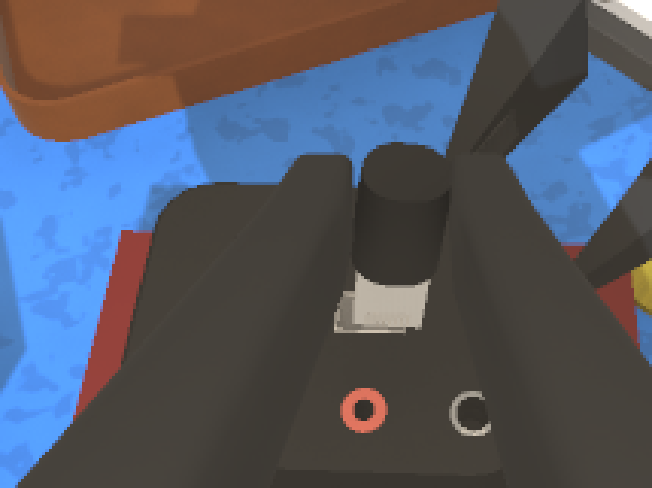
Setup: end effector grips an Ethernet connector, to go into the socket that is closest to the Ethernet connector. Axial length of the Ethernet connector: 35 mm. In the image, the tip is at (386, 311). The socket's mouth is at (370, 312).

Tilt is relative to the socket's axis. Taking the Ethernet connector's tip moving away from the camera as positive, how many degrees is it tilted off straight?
-9°

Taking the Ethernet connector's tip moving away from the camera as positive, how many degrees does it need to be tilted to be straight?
9°

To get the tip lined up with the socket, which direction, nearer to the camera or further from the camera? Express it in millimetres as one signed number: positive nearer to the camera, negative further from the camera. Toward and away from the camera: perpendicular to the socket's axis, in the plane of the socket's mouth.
-5

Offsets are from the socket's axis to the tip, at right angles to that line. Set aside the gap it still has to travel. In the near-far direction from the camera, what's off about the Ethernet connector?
It's too near the camera.

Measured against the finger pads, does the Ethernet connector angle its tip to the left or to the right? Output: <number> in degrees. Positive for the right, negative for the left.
-6

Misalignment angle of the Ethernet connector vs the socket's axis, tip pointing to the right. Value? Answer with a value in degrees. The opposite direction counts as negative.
-7

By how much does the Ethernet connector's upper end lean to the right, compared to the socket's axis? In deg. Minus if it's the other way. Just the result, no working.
+7

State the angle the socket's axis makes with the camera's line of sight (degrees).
26°

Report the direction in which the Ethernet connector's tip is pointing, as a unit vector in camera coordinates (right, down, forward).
[-0.11, 0.74, 0.66]

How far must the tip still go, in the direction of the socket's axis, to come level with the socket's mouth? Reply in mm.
9 mm

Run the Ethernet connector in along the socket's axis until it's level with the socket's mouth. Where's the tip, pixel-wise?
(388, 334)
